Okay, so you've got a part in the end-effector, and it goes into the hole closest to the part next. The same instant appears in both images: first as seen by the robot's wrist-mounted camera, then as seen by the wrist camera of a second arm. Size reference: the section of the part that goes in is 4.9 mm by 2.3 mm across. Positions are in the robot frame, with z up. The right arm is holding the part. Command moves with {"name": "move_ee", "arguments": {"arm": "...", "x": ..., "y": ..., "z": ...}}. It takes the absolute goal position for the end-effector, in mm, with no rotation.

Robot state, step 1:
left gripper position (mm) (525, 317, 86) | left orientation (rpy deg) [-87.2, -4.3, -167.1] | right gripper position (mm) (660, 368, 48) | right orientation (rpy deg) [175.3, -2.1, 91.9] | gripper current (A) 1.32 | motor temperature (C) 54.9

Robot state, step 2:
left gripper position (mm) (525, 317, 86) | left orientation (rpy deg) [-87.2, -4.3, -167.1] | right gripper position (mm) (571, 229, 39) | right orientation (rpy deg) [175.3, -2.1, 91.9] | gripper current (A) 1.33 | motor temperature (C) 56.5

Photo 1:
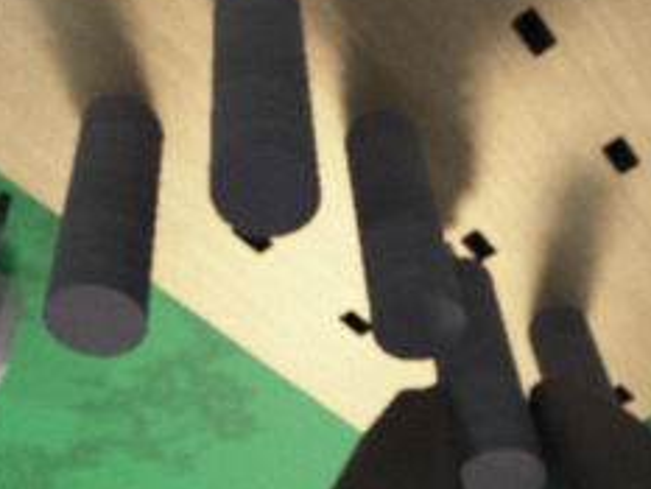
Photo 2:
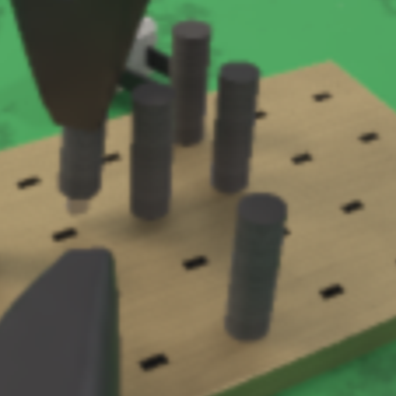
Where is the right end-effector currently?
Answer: (571, 229, 39)

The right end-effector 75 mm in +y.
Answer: {"name": "move_ee", "arguments": {"arm": "right", "x": 571, "y": 304, "z": 39}}

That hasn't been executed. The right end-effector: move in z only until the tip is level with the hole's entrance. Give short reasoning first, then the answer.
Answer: Now at (571, 229, 39)
Move by (0, 0, -3)
x: 571 + 0 = 571
y: 229 + 0 = 229
z: 39 - 3 = 36
Final answer: {"name": "move_ee", "arguments": {"arm": "right", "x": 571, "y": 229, "z": 36}}

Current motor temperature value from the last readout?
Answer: 56.5 C
